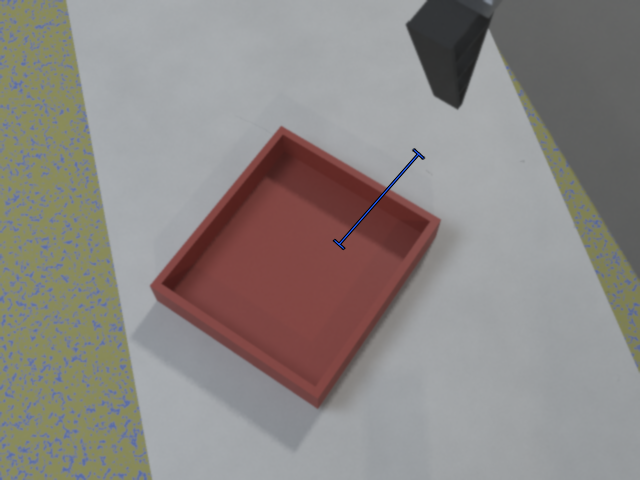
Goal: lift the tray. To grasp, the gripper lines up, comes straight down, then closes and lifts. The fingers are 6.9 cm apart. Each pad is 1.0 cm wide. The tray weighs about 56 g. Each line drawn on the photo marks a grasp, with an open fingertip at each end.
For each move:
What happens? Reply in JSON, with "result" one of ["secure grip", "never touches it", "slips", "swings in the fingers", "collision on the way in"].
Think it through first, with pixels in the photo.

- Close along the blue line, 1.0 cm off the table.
Open fingertips: (339, 244) and (418, 154)
Way in: clear.
The fingers overlap it by 1.1 cm from their tips.
Width at the pads: 0.4 cm
Once gripped, the pads press on it head-on.
Weight: about 56 g
Center of mass: (298, 263), 5.6 cm horizontally from the middle of where it's gripped
The pads can hold that.
Answer: {"result": "secure grip"}
